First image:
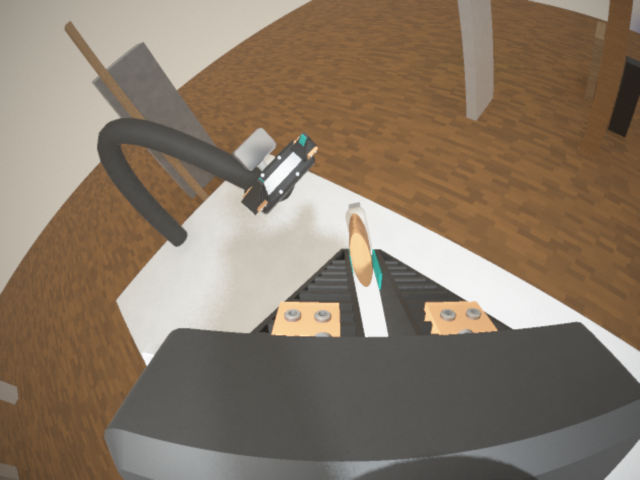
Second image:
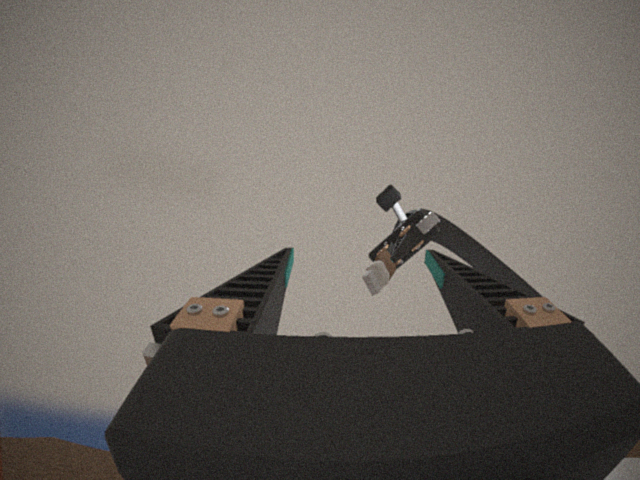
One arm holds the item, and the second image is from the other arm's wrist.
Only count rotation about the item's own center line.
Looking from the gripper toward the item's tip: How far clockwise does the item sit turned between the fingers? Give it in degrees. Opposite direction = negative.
-14
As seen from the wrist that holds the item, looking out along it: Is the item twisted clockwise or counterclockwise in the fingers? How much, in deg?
Counterclockwise, 14°
